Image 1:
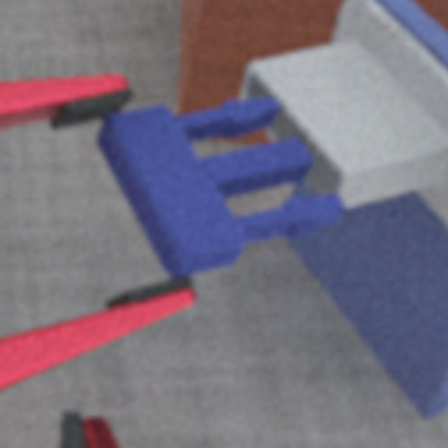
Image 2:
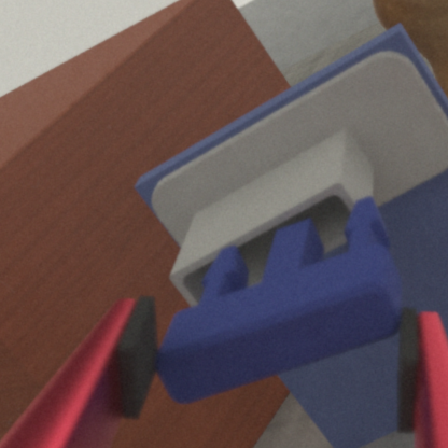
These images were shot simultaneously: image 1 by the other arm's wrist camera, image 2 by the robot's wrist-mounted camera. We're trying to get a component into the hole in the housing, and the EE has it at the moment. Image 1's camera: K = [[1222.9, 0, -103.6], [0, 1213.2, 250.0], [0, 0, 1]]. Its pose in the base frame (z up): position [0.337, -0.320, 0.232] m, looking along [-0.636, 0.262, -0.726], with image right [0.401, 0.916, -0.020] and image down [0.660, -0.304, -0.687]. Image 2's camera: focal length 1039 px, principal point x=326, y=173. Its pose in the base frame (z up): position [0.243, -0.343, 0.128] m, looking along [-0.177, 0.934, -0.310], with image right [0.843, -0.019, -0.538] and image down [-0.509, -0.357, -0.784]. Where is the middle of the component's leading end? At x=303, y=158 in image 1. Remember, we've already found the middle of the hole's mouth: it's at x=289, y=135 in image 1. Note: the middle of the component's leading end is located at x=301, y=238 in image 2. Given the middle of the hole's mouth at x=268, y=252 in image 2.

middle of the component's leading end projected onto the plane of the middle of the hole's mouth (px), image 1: x=307, y=157
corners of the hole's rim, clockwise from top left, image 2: x=178, y=279, x=337, y=191, x=360, y=225, x=203, y=310
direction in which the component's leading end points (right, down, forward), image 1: [0.95, -0.21, 0.24]
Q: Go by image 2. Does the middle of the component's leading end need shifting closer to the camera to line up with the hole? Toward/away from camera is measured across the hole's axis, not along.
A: no
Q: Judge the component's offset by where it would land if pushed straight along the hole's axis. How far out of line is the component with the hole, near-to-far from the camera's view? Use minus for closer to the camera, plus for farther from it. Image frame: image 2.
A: -4.9 mm
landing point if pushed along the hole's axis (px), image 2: x=301, y=235
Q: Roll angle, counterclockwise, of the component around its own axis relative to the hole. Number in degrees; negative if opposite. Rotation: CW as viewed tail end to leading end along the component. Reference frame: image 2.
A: -9.3
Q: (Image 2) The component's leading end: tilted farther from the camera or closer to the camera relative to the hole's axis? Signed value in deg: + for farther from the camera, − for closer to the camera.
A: 2.3
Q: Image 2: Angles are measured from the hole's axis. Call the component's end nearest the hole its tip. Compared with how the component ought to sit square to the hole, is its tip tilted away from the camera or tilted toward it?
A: Away from the camera
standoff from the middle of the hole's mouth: 0.9 mm
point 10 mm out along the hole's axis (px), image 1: x=245, y=145
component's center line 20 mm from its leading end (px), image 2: x=288, y=290
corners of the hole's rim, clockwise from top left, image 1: x=250, y=71, x=339, y=175, x=329, y=203, x=244, y=99
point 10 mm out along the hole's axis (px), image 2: x=261, y=280
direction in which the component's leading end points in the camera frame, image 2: [0.08, -0.36, 0.93]
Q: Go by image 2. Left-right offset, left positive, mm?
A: -5.2 mm
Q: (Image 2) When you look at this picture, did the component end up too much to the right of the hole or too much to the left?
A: right
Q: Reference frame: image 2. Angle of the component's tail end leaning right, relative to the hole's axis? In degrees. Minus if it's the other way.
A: -1.4
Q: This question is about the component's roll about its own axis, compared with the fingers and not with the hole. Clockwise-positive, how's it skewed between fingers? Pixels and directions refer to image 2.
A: -24.0°
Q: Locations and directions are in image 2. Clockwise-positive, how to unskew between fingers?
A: +24.0°
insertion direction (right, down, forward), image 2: [0.06, -0.41, 0.91]
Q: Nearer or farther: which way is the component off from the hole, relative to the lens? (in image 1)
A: Nearer
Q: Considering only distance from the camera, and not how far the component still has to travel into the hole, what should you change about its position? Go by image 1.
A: Move it farther from the camera
